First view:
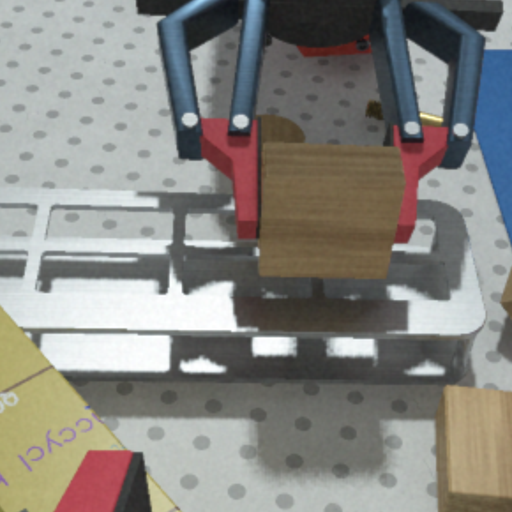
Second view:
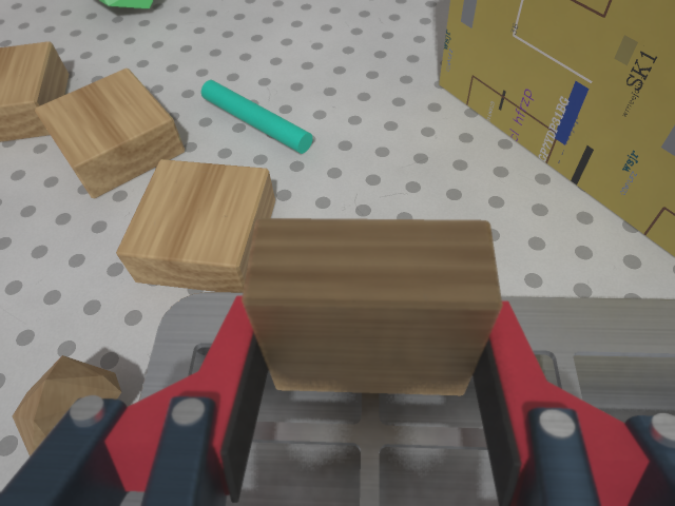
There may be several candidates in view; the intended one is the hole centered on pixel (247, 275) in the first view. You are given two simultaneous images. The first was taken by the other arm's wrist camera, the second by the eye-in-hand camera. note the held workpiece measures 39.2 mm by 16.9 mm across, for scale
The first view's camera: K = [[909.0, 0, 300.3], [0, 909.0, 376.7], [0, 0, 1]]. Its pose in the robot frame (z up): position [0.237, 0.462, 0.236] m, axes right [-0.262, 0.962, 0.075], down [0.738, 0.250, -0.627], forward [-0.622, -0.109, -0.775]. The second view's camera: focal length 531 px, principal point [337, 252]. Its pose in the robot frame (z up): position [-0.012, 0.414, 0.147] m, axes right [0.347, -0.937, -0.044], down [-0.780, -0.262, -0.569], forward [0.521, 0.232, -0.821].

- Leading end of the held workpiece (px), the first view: [321, 260]
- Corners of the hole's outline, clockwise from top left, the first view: [183, 254], [309, 257], [312, 298], [181, 295]
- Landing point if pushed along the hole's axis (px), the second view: [369, 373]
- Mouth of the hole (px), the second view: [469, 386]
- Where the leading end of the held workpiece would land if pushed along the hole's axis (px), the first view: [318, 282]
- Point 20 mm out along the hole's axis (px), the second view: [486, 349]
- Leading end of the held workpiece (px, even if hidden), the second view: [369, 356]
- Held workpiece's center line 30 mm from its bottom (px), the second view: [370, 284]
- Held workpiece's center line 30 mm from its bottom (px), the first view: [331, 183]
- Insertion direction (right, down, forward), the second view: [0.04, 0.57, 0.82]
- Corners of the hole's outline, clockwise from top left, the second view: [379, 347], [554, 350], [570, 431], [379, 425]
